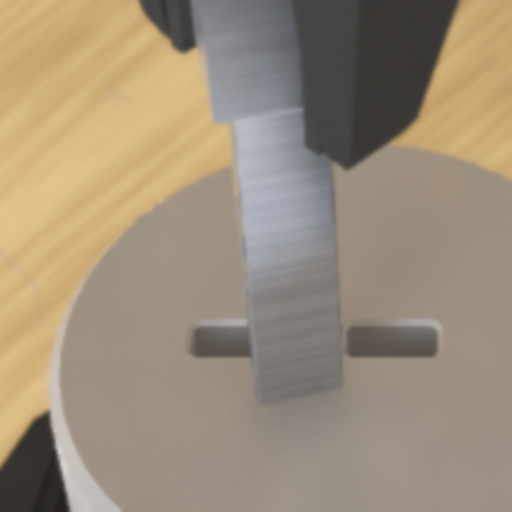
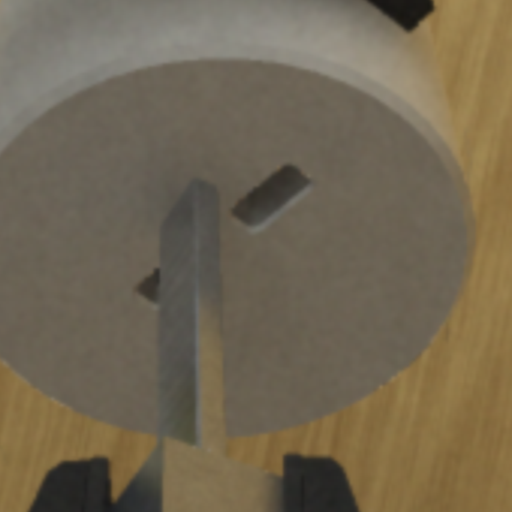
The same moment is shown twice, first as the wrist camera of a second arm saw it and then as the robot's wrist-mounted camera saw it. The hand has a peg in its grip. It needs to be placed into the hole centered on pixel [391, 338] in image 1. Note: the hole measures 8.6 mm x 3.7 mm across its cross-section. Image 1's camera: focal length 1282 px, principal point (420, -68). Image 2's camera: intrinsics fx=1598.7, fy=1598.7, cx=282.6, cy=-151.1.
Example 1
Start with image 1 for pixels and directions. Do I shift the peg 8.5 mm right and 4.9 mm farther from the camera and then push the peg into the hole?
No. Twist the peg 15° clockwise, as seen from its back end. Then make that move, and guide it straight in.

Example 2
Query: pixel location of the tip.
(298, 386)

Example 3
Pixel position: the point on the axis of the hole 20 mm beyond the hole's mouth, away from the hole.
(388, 171)

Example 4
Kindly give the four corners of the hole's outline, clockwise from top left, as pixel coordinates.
(345, 322), (437, 322), (438, 354), (343, 354)

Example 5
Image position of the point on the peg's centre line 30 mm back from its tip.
(279, 118)

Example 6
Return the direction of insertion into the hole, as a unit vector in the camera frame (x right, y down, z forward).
[0.00, 0.86, 0.51]

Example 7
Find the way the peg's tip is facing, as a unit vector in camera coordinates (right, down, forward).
[0.00, 0.86, 0.51]

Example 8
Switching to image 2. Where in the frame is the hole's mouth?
(173, 278)

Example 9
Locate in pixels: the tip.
(188, 206)

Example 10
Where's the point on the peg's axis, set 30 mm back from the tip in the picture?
(191, 448)

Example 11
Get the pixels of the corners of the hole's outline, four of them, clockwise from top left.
(132, 292), (189, 245), (215, 263), (158, 309)

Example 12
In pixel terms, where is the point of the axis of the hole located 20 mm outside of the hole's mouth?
(174, 433)

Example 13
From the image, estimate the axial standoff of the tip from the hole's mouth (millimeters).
0.1 mm

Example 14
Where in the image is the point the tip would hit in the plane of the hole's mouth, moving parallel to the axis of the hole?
(188, 205)

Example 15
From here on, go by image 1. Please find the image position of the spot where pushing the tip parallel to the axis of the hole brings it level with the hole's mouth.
(298, 387)
